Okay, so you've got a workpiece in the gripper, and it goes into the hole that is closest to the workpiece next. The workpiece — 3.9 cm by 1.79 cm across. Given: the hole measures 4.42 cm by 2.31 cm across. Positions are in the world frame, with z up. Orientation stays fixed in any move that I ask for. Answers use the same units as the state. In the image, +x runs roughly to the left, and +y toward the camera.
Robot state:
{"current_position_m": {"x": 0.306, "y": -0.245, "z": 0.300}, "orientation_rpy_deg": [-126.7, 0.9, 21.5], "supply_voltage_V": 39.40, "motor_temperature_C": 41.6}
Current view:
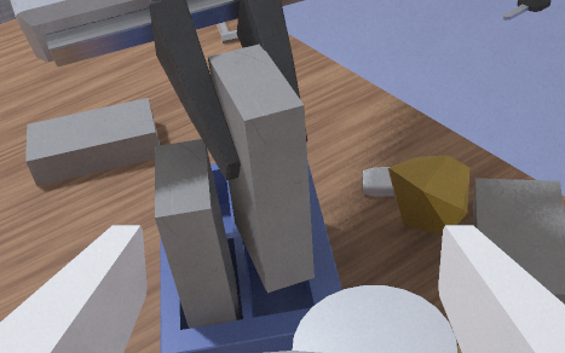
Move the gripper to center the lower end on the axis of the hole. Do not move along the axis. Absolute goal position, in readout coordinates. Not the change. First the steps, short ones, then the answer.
Now at {"x": 0.306, "y": -0.245, "z": 0.300}
Move by {"x": 0.000, "y": -0.002, "z": 0.000}
x: 0.306 + 0.000 = 0.306
y: -0.245 - 0.002 = -0.247
z: 0.300 + 0.000 = 0.300
So: {"x": 0.306, "y": -0.247, "z": 0.300}
